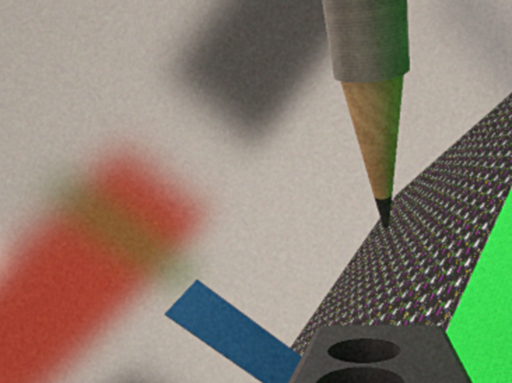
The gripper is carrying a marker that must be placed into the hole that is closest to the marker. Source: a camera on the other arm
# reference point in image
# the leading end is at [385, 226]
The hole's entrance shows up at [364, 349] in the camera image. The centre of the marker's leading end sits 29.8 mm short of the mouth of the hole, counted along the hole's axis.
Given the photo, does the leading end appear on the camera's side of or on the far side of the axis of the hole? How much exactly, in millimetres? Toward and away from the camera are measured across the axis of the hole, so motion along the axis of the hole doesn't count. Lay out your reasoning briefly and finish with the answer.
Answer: Leading end at [385, 226], hole at [364, 349]
Gap along the axis ≈ 29.8 mm
Pushed straight in, it lands at [385, 346]
Its miss has a component of 2.8 px away from the camera
Scale that way ≈ 1.35 px/mm
Offset = 2.8 / 1.35 = 2.1 mm
Answer: far side, 2.1 mm
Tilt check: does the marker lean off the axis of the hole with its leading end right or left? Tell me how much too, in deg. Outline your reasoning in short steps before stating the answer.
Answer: Leading end at [385, 226]
30 mm back along its center line: [372, 86]
If it were straight, that would be at [386, 87]
The difference has a component of 14.2 px left
At about 4.93 px/mm, that's 14.2 / 4.93 = 2.9 mm
Its tail end leans asin(2.9 / 30) = 6° that way, so its leading end points right
Answer: right, 6°
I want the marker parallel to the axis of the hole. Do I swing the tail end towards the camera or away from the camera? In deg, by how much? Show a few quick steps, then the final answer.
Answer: If it were straight, the marker would be seen about 87° from end-on
It's seen about 59° from end-on
Its tail end leans 87 - 59 = 28° towards the camera, so its leading end points away from the camera
Answer: away, 28°
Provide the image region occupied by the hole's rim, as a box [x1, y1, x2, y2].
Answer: [327, 338, 400, 363]
